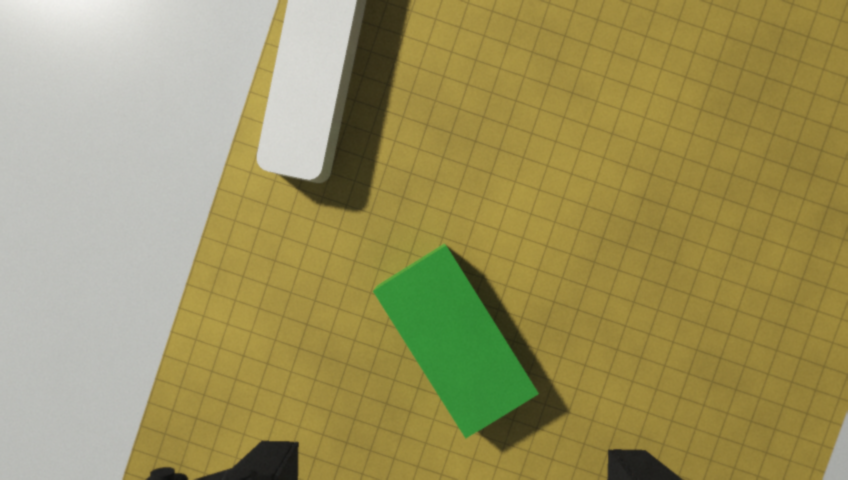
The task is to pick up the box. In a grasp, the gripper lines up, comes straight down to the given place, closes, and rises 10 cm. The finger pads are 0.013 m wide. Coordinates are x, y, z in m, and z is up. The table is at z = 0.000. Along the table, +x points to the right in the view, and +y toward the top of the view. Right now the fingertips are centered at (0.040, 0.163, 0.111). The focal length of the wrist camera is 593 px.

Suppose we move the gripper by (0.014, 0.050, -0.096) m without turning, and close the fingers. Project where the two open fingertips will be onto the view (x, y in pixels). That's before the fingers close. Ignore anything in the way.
(384, 244) and (569, 248)

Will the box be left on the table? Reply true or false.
true

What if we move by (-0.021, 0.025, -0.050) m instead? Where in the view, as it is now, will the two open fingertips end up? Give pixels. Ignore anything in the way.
(264, 327) and (494, 332)

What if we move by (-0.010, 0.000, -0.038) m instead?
(293, 415) and (536, 421)
